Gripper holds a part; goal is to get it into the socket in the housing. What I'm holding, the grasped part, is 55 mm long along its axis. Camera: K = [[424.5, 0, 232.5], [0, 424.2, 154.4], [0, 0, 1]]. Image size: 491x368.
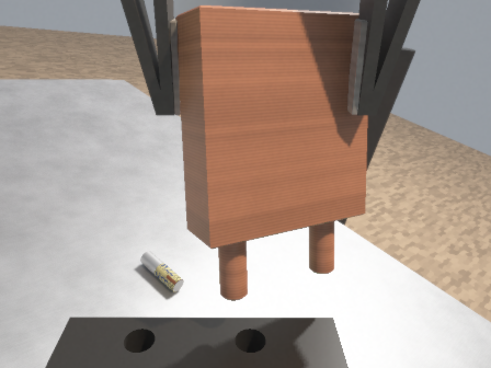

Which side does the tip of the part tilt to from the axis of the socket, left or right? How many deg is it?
Right, 2 degrees

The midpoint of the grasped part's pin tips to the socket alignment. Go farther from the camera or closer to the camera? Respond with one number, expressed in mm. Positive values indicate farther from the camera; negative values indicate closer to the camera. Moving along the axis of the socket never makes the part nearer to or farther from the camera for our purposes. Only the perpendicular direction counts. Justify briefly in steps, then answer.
Tip at [280, 281], socket at [194, 340]
Gap along the axis ≈ 7.1 mm
Pushed straight in, it lands at [278, 308]
Its miss has a component of 33.2 px farther from the camera
Scale that way ≈ 3.52 px/mm
Offset = 33.2 / 3.52 = 9.4 mm
Answer: -9.4

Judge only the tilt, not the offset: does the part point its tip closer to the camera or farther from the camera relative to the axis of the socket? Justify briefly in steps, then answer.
If it were straight, the part would be seen about 52° from end-on
It's seen about 63° from end-on
Its back end leans 63 - 52 = 11° farther from the camera, so its tip points closer to the camera
Answer: Closer

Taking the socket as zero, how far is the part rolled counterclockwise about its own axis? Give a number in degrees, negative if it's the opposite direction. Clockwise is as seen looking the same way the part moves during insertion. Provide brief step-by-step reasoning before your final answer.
Across its tip, its midline runs from [221, 298] to [331, 267]
Matched to the socket, that would run from [215, 283] to [345, 280]
So it's rolled about 27° counterclockwise
Answer: 27

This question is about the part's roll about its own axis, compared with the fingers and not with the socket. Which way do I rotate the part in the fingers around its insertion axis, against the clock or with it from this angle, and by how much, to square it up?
With the clock, 27°

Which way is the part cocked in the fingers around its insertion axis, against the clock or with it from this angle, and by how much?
Against the clock, 27°

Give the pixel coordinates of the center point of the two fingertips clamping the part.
[265, 112]

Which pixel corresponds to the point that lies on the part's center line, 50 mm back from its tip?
[276, 40]

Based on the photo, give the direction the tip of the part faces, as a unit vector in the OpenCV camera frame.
[0.03, 0.98, 0.18]

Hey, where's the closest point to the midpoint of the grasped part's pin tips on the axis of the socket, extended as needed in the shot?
[193, 312]
